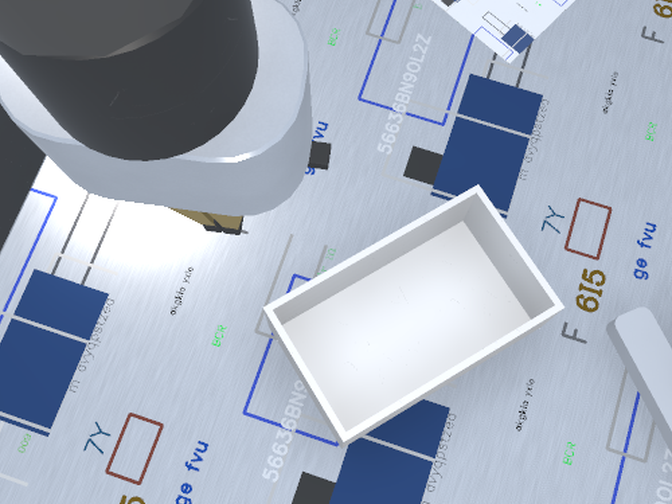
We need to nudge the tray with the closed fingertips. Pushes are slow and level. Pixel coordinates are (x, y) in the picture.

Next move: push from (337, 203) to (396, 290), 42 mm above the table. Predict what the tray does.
It slides along with almost no turn.
